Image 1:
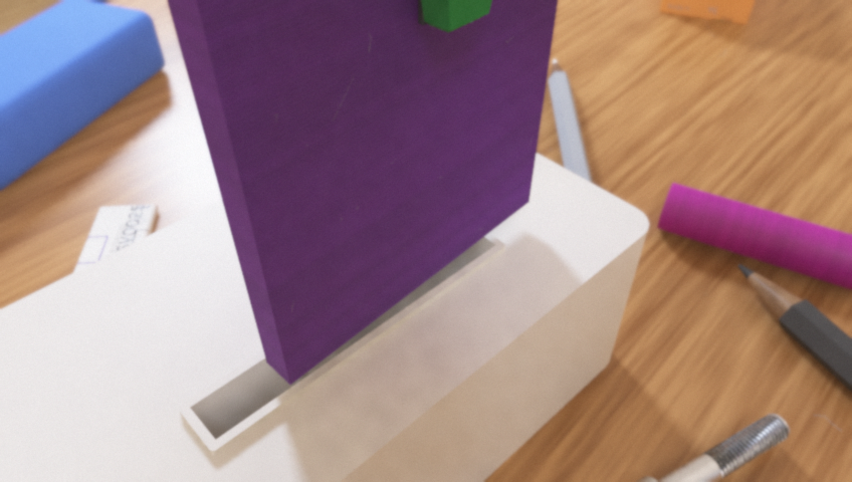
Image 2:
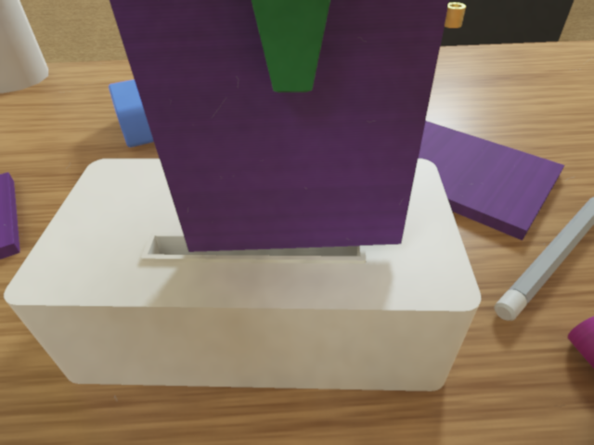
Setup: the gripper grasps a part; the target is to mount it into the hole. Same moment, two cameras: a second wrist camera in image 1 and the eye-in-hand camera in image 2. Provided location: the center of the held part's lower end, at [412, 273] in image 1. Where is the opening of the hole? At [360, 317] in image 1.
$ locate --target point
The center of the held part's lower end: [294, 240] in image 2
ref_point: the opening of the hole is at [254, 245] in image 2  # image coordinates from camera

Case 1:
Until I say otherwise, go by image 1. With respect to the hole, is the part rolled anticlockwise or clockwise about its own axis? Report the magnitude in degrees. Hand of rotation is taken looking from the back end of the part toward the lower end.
anticlockwise, 2.8 deg
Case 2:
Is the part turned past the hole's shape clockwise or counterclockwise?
counterclockwise
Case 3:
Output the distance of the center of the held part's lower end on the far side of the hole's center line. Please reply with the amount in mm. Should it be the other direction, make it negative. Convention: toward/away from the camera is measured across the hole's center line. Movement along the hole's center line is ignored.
+7
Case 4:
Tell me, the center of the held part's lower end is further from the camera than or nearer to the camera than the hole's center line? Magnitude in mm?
further, 7 mm
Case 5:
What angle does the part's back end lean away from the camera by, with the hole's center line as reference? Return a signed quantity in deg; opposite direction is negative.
-1.4
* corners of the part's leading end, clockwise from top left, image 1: [266, 363], [505, 189], [529, 202], [290, 385]
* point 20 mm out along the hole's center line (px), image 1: [350, 229]
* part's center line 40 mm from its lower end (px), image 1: [409, 70]
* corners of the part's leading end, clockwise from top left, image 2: [192, 237], [397, 229], [401, 244], [188, 252]
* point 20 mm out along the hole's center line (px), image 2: [247, 191]
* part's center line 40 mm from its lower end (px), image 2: [287, 112]
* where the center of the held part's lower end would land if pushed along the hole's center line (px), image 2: [294, 247]
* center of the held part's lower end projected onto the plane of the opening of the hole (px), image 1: [413, 284]
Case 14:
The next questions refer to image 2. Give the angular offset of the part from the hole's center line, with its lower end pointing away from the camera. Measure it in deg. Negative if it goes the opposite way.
+1.2
